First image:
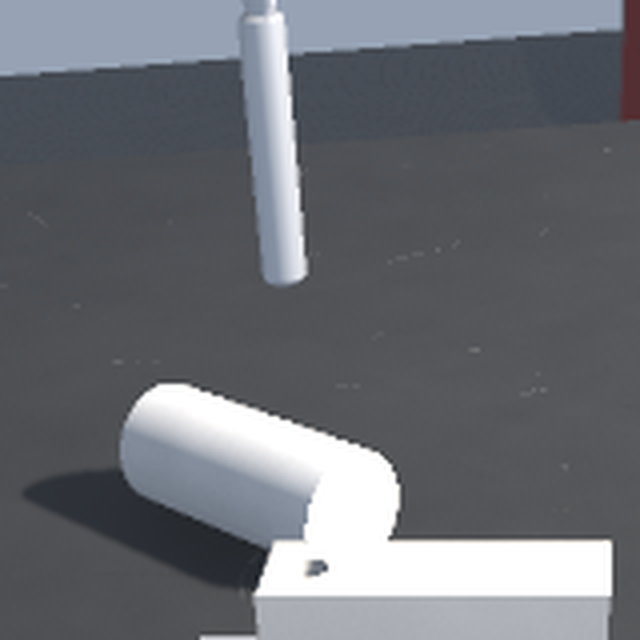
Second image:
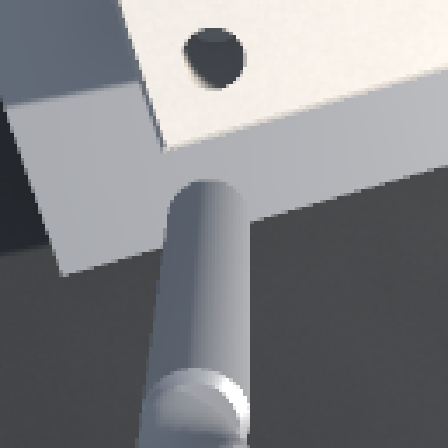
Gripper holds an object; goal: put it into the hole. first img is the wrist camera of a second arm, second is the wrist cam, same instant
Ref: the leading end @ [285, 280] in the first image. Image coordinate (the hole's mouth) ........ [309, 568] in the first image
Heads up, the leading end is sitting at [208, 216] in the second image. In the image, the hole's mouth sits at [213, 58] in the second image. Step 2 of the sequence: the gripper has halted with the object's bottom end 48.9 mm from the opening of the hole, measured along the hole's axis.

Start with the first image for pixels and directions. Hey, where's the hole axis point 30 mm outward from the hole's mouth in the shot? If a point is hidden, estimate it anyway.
[295, 399]
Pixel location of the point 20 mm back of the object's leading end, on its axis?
[272, 140]
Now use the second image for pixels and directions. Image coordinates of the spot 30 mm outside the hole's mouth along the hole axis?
[210, 144]
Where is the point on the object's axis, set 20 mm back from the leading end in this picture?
[202, 315]
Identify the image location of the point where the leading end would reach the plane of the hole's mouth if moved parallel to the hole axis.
[213, 58]
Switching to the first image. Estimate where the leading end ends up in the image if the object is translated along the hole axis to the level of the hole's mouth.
[310, 568]
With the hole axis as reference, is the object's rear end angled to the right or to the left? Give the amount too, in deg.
1° left
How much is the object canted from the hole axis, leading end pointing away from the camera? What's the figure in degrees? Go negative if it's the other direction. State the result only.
0
